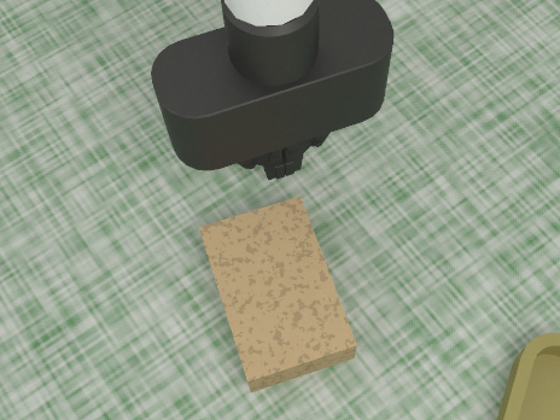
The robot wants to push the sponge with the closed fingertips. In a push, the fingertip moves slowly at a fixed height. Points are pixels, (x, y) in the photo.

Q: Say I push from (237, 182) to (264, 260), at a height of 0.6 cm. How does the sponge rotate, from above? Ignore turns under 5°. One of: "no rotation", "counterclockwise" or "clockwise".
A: no rotation
